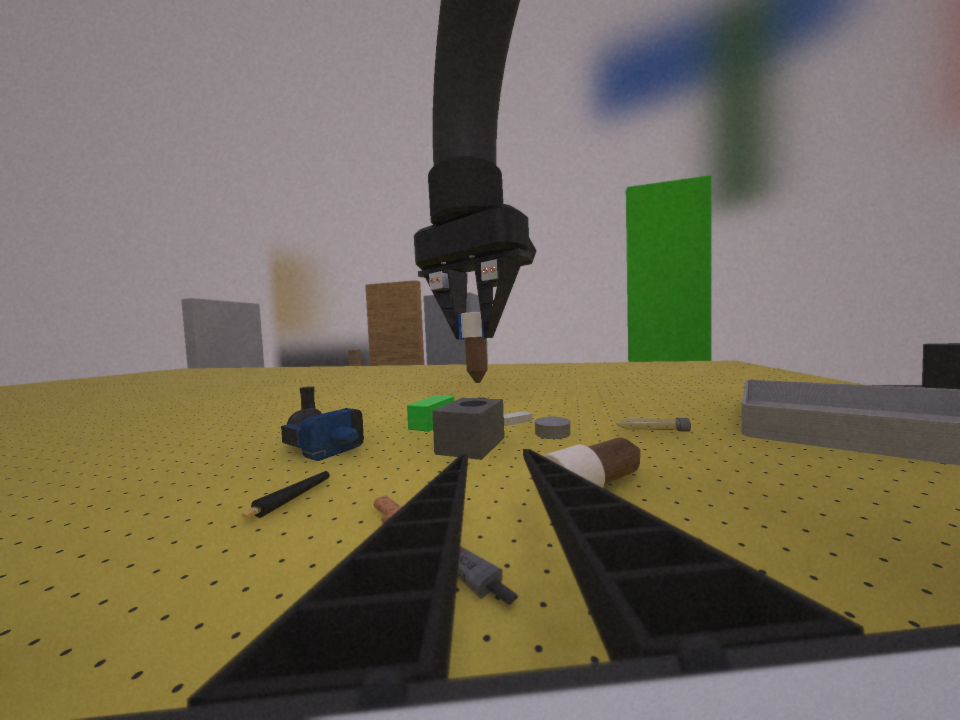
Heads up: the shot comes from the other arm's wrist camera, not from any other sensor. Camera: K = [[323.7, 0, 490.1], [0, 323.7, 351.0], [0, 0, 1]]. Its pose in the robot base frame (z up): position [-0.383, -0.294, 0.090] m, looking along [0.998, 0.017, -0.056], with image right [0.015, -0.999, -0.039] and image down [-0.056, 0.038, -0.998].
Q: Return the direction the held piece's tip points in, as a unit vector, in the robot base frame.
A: [-0.01, -0.02, -1.00]

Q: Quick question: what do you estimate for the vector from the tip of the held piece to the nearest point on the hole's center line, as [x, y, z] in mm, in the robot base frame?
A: [-62.1, 1.0, 0.0]

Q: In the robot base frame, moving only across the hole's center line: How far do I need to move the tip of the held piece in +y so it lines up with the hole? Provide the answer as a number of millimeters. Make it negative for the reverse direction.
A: +1.0

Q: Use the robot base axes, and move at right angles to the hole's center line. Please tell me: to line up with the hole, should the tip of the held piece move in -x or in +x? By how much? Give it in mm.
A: Hard to tell from this view: somewhere between 67.0 mm -x and 51.0 mm -x. I'd look again from closer, or from another side.

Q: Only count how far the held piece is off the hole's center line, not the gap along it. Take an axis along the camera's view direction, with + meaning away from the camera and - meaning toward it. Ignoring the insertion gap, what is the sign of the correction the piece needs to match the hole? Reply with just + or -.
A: -

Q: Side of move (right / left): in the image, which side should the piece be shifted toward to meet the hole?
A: Left

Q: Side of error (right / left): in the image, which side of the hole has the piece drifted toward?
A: Right

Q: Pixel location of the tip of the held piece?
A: (477, 382)

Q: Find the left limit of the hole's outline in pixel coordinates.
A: (458, 404)

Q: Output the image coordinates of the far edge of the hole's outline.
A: (472, 400)

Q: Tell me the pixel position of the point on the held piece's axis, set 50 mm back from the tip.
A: (475, 332)

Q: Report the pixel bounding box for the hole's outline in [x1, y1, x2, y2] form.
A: [458, 400, 486, 406]

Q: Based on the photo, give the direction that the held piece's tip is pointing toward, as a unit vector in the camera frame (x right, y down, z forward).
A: [0.05, 1.00, 0.04]

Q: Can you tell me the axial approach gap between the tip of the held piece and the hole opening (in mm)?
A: 7.4 mm

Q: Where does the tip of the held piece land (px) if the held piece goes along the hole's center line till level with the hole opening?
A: (478, 390)

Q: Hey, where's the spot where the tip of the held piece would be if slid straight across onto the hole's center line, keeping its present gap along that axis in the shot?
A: (472, 394)

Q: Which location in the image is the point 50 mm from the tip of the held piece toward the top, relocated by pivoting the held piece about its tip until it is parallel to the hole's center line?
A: (475, 332)
